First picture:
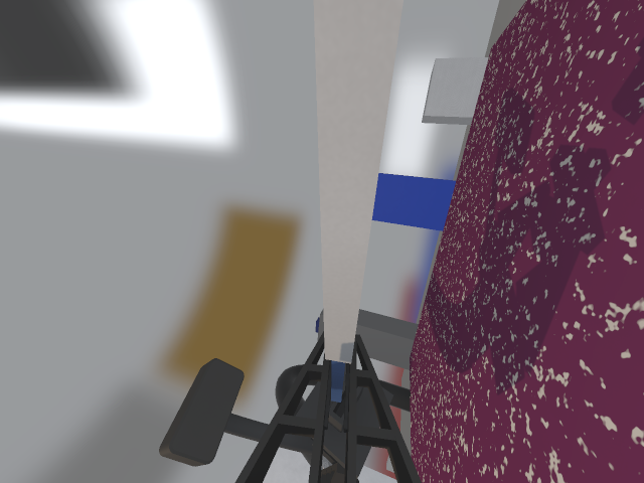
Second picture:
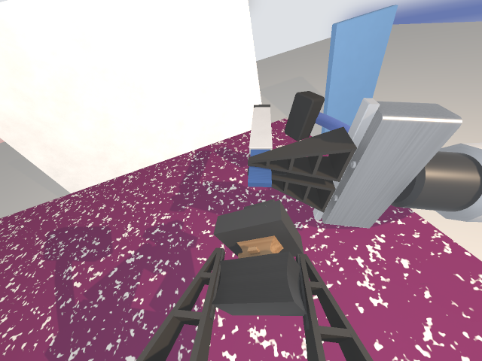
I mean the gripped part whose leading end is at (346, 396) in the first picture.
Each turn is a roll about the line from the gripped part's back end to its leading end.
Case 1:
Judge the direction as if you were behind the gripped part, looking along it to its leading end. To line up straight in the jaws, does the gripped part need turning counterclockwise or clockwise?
clockwise

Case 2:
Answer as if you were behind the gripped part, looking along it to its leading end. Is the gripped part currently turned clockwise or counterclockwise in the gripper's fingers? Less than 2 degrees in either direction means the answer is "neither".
counterclockwise

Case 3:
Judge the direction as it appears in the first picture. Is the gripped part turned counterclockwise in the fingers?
no

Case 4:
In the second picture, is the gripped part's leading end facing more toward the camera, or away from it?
away

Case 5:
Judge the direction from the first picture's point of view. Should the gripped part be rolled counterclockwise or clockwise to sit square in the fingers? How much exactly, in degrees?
25 degrees counterclockwise
